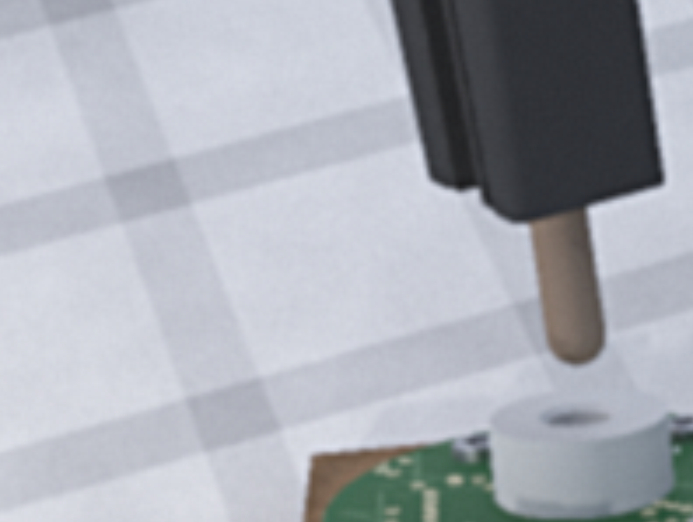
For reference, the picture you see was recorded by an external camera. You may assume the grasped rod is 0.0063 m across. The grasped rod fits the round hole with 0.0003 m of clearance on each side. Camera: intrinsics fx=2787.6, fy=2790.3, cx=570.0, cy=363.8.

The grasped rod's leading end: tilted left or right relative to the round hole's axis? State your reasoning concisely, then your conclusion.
Leading end at (580, 365)
10 mm back along its center line: (566, 269)
If it were straight, that would be at (573, 271)
The difference has a component of 6.7 px left
At about 9.71 px/mm, that's 6.7 / 9.71 = 0.7 mm
Its back end leans asin(0.7 / 10) = 4° that way, so its leading end points right
=> Right

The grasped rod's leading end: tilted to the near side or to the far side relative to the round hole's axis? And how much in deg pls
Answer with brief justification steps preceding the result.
If it were straight, the grasped rod would be seen about 74° from end-on
It's seen about 87° from end-on
Its back end leans 87 - 74 = 13° to the far side, so its leading end points to the near side
=> Near side, 13°
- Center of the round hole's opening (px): (578, 414)
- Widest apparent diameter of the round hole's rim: 65 px
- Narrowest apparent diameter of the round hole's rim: 19 px
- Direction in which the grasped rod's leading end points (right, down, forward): [0.15, 0.99, 0.05]
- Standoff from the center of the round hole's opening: 6.1 mm
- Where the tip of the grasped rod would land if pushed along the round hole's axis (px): (585, 421)
